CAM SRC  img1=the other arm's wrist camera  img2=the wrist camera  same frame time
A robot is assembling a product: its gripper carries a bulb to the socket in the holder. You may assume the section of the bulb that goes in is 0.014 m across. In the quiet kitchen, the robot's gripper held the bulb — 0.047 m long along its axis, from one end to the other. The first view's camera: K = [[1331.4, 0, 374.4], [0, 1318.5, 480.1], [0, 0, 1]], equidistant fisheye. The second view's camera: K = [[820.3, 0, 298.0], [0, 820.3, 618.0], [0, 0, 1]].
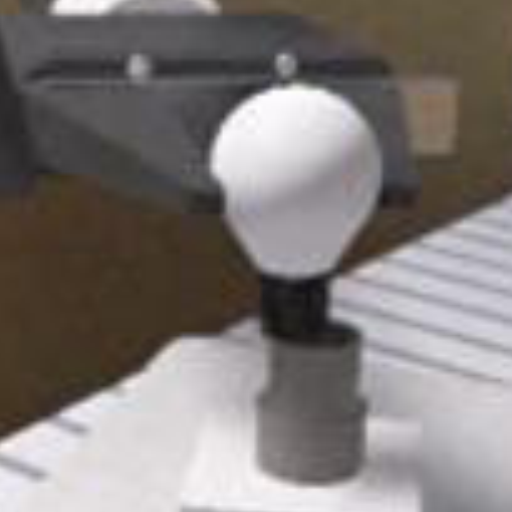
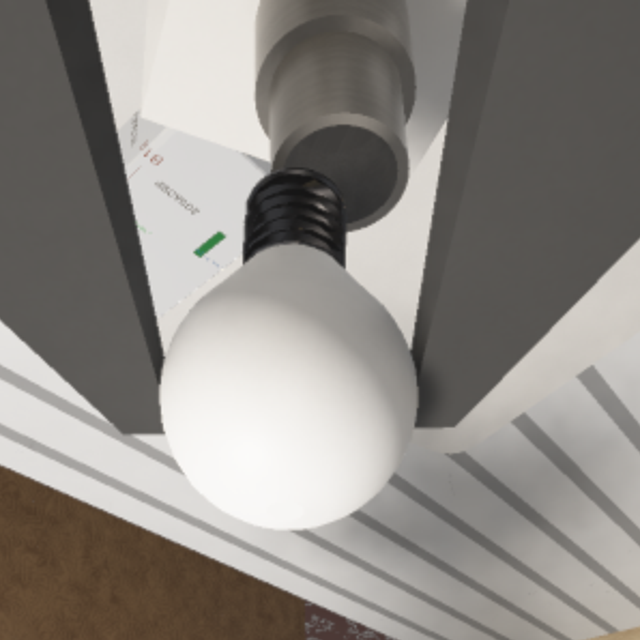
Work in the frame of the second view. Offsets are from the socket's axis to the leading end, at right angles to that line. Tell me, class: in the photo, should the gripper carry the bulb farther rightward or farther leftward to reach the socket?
It should carry it farther rightward.

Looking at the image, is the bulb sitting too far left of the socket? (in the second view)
Yes

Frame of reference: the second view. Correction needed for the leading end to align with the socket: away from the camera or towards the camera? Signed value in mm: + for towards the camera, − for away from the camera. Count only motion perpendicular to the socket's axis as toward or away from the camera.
3

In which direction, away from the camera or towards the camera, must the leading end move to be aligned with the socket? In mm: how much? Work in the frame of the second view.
towards, 3 mm

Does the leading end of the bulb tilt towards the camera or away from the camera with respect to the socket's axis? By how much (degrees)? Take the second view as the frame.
away, 1.8 degrees

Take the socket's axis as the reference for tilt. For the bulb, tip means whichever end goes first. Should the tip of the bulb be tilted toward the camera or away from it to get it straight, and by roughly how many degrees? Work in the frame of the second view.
Toward the camera, 1.8°

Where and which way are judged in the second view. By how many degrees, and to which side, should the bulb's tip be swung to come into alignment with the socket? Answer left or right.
2.8 degrees, left

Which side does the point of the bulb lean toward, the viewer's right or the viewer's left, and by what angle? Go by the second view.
The viewer's right, 2.8°
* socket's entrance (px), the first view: (317, 333)
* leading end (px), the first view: (294, 332)
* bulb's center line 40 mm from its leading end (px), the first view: (296, 129)
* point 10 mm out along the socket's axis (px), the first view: (321, 285)
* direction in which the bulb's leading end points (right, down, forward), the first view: [-0.03, 0.89, 0.46]
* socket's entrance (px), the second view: (339, 177)
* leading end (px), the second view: (296, 209)
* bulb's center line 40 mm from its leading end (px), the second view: (287, 457)
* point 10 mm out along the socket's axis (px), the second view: (343, 235)
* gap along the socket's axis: 2 mm
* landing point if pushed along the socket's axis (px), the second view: (295, 199)
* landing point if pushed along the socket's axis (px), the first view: (294, 341)

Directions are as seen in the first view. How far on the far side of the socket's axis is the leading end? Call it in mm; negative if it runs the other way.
-5
